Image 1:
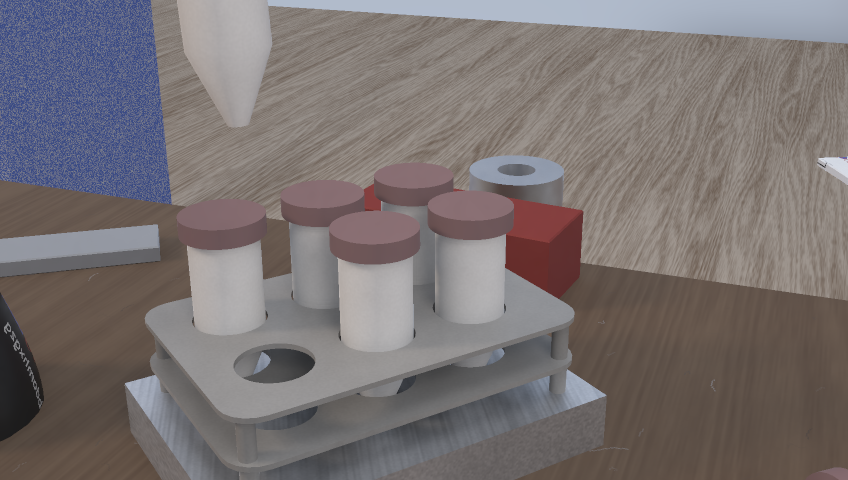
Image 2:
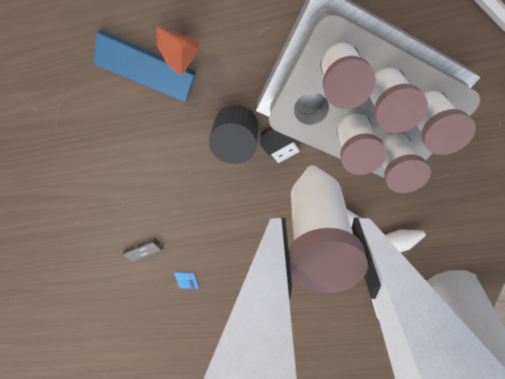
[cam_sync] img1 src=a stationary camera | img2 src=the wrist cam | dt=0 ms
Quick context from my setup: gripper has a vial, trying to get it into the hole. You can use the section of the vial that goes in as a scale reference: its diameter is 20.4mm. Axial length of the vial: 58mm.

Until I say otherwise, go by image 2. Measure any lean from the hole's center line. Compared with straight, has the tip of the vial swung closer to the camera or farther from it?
farther

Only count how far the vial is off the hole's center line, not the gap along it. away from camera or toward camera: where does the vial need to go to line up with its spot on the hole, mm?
away from camera, 3.2 mm

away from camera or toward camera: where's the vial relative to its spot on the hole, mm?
toward camera, 3.2 mm

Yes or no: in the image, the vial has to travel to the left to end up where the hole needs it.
No

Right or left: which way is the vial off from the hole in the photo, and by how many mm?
Left, 4.0 mm
